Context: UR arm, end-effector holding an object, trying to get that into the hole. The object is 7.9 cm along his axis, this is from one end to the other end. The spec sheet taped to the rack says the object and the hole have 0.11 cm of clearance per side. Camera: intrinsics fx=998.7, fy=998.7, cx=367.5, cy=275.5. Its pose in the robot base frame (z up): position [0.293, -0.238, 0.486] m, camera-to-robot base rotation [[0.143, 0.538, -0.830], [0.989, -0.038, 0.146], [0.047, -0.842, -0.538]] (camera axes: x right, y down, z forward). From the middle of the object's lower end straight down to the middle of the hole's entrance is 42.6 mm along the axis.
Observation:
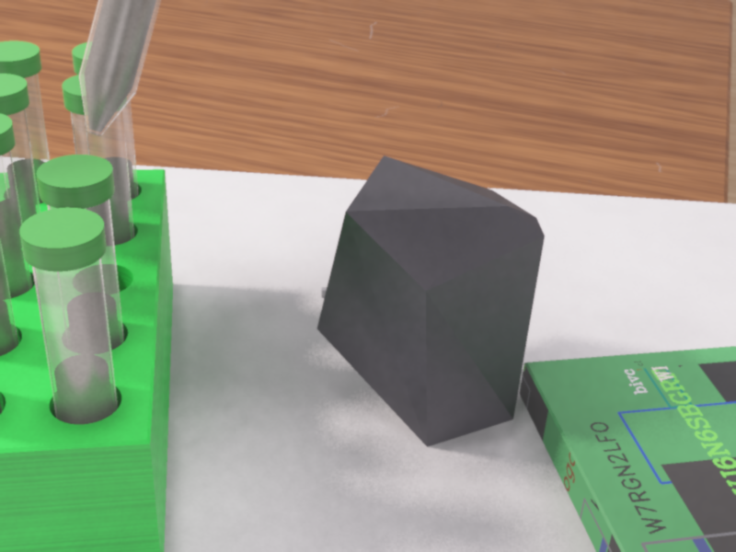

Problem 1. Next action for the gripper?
Swing the object's upper end 21 deg left and 18 deg towards the camera, pivoting on its tip. Move the object 1.8 mm left and 3.7 mm away from the camera. Then push it straight in.
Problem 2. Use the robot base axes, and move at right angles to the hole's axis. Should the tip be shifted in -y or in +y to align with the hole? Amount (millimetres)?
2.3 mm -y
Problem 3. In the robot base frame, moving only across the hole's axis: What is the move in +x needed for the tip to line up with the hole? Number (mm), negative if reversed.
-3.4
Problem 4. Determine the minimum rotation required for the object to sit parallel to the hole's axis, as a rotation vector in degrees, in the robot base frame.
[18, 20, 0]
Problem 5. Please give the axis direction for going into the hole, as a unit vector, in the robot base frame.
[0.00, 0.00, -1.00]
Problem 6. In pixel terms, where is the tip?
(94,133)
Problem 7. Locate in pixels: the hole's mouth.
(103,279)
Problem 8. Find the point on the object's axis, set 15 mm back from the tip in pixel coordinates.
(111,70)
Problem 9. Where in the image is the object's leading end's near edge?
(95,134)
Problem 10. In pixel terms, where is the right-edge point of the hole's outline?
(133,276)
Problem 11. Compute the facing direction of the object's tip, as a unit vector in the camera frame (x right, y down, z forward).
[-0.30, 0.94, 0.16]
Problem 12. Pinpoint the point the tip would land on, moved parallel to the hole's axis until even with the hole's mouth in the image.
(111,286)
